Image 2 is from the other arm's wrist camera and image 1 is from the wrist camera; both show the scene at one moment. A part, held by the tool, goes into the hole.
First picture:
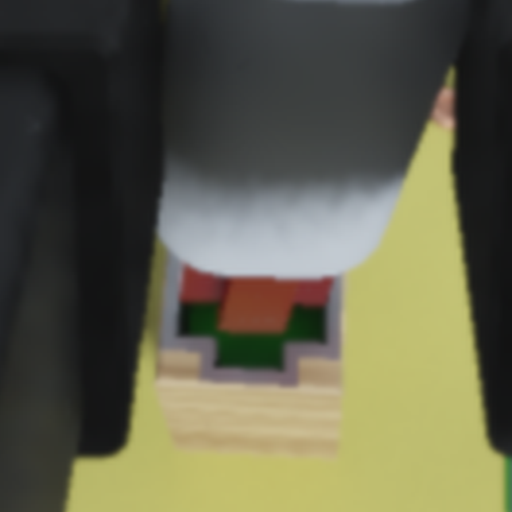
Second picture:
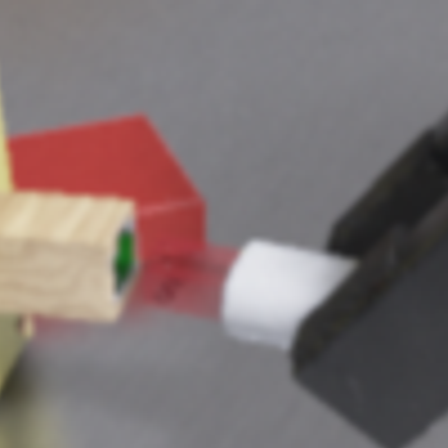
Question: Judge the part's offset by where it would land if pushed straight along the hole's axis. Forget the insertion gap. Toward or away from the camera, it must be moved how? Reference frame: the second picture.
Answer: Toward the camera
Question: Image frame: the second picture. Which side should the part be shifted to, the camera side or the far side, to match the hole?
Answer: The camera side, 1 mm.
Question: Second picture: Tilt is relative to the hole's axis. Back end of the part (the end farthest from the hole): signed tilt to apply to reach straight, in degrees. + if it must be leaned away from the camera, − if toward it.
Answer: 3°
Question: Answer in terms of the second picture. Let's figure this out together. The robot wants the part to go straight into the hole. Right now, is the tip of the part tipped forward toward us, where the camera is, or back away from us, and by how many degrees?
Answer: Back away from us, 3 degrees.
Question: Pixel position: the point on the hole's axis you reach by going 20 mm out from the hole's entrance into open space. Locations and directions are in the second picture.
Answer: (238, 271)
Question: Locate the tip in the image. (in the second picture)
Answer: (155, 270)
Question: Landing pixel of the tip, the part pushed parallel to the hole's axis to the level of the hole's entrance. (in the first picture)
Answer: (254, 278)
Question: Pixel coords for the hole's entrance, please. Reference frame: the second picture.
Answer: (124, 261)
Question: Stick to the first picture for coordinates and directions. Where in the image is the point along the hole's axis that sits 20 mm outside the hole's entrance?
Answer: (247, 222)
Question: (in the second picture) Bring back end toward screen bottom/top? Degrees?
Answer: Toward screen top, 6°
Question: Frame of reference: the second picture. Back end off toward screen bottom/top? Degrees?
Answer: Toward screen bottom, 6°
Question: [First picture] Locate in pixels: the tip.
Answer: (252, 260)
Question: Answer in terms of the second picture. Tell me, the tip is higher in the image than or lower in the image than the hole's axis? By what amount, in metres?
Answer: lower, 0.001 m
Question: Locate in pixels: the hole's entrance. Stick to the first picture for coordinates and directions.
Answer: (254, 293)
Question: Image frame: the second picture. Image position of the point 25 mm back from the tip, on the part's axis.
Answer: (295, 299)
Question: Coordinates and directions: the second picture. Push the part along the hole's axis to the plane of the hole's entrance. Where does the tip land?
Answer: (124, 267)
